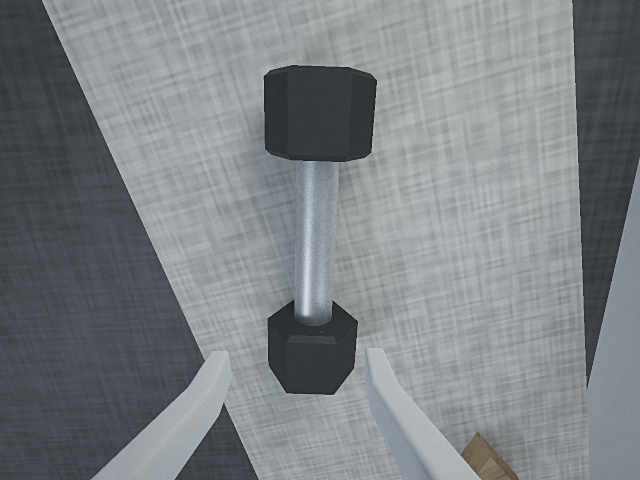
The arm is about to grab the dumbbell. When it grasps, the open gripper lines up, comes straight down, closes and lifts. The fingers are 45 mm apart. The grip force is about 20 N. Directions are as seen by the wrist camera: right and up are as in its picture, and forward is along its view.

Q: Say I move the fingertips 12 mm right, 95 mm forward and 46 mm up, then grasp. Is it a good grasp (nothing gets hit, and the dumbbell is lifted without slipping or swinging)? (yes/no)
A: yes

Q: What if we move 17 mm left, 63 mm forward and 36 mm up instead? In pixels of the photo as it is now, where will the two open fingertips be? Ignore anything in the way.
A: [228, 252] and [315, 250]

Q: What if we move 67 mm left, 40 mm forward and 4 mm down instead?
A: [104, 343] and [204, 342]
